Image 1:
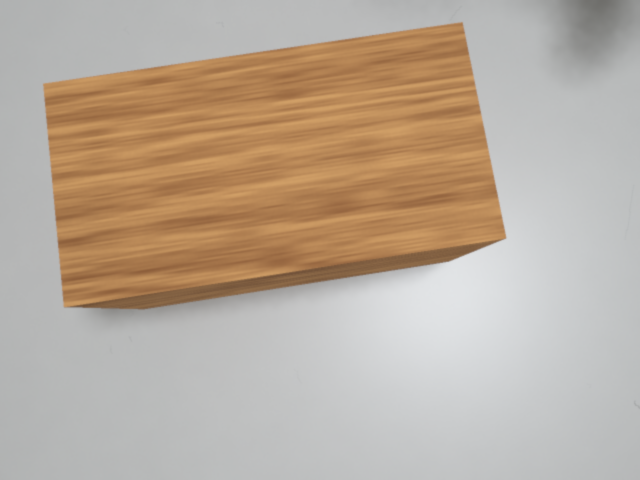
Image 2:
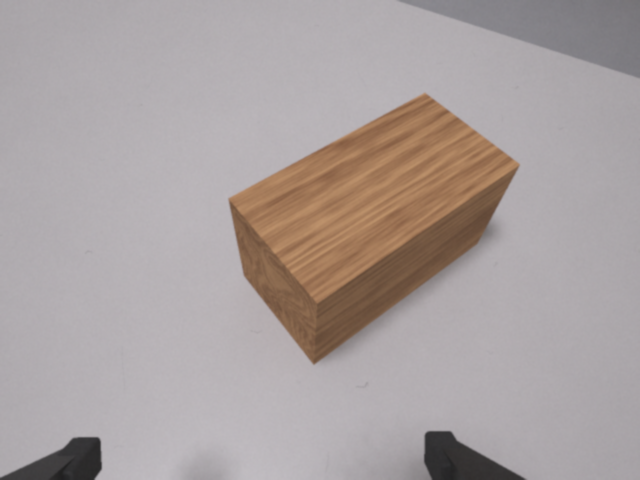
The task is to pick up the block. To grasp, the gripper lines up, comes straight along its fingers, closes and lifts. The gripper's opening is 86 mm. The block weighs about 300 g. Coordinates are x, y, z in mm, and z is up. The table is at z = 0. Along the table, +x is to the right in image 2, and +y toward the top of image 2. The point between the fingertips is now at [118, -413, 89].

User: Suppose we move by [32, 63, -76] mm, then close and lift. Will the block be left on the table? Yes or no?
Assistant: Yes

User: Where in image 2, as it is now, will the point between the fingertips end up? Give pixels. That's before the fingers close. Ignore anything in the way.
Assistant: [351, 339]
